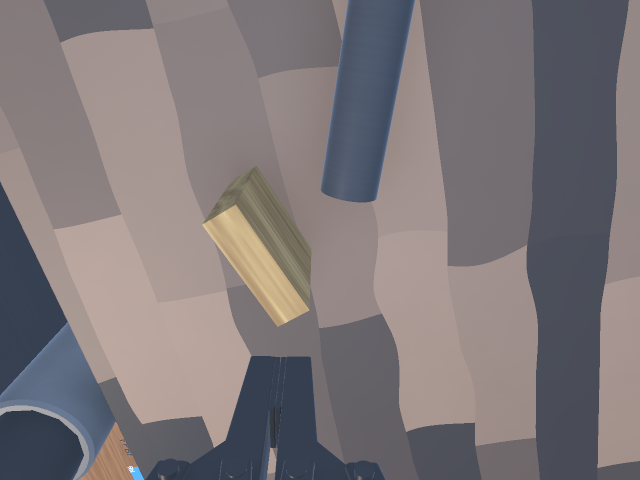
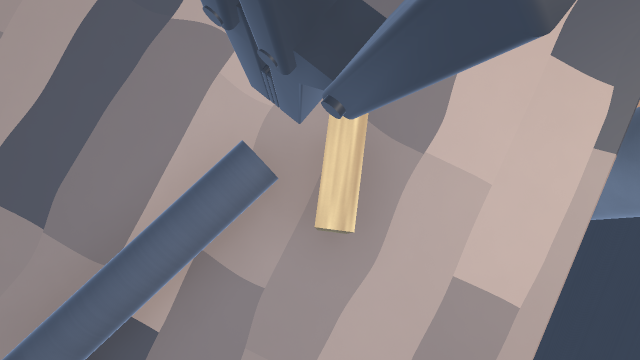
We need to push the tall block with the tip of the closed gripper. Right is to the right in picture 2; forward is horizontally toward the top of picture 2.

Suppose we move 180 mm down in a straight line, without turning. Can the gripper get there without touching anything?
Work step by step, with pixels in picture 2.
Path of the gripper's tip: (291, 85) to (311, 176)
Height above the table: 172 mm to -8 mm
After 91 mm, a finger hits the tall block at (324, 147).
Answer: No
